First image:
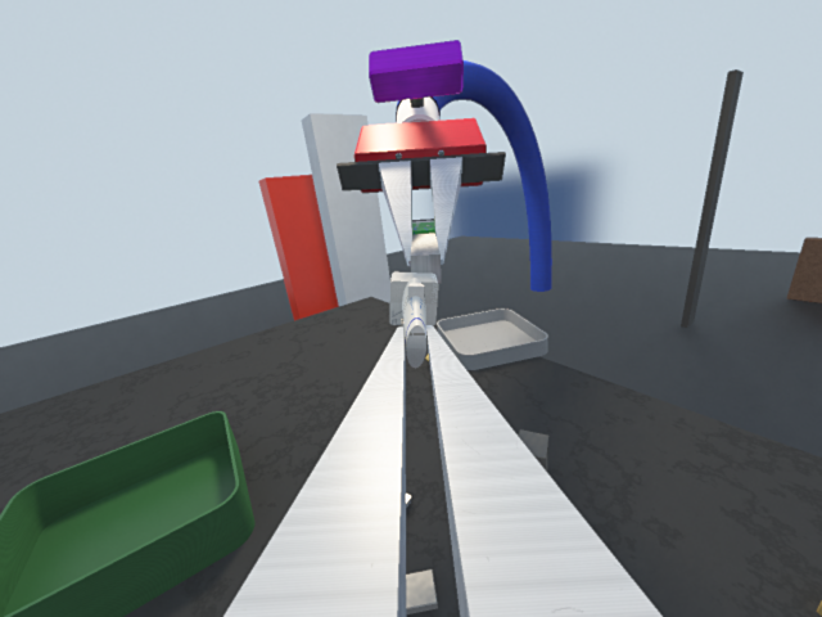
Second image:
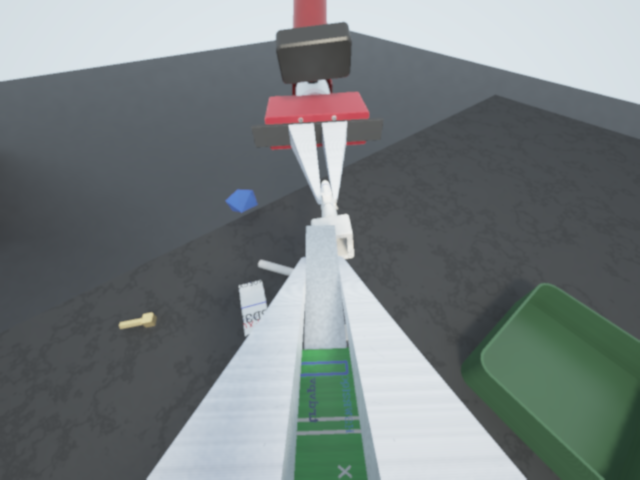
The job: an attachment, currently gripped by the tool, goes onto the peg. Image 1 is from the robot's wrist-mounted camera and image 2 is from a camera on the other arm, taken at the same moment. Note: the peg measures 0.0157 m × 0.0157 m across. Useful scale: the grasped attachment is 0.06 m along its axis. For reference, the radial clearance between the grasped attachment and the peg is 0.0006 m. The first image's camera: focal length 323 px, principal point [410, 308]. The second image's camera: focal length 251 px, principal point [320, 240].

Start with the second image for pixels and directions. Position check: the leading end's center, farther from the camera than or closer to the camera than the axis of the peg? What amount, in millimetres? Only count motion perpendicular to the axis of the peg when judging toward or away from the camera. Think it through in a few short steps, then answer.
The second image: leading end at [334, 248], peg at [321, 235]
The first image: leading end at [413, 293], peg at [425, 269]
Let g be the gap along the axis, d the offset away from the second image's camera, and s the offset to the right in the second image
s ≈ 7.2 mm
In the second image it looks -8.4 mm out along the axis: 0.72 g - 0.7 d + 0.02 s = -8.4
In the first image it looks 12.3 mm out along the axis: 0.27 g + 0.96 d - 0.05 s = 12.3
Solving: g = 0.7 mm, d = 13.0 mm
=> 13.0 mm farther

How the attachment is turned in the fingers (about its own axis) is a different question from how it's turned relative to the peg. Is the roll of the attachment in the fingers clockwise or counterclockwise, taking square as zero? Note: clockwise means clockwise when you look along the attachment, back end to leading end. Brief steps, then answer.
Across its leading end, its midline runs from [315, 251] to [353, 245]
Square in the fingers, that would run from [314, 249] to [353, 247]
So it's rolled about 6° clockwise
=> Clockwise

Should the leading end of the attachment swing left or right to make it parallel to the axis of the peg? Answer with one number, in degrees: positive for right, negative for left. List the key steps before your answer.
Leading end at [334, 248]
50 mm back along its center line: [327, 198]
If it were straight, that would be at [329, 198]
The difference has a component of 2.7 px left
At about 1.34 px/mm, that's 2.7 / 1.34 = 2.0 mm
Its back end leans asin(2.0 / 50) = 2° that way, so its leading end points right
=> -2

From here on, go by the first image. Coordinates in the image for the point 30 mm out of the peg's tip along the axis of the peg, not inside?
[427, 287]

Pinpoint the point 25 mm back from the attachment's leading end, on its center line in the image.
[414, 311]

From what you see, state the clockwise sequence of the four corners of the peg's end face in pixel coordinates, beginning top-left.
[410, 255], [440, 254], [441, 283], [412, 284]

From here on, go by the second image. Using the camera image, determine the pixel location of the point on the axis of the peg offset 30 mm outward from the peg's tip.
[319, 202]

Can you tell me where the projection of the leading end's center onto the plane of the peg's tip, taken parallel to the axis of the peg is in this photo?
[334, 249]

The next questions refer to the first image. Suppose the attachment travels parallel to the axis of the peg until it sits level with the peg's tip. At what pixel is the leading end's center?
[413, 293]
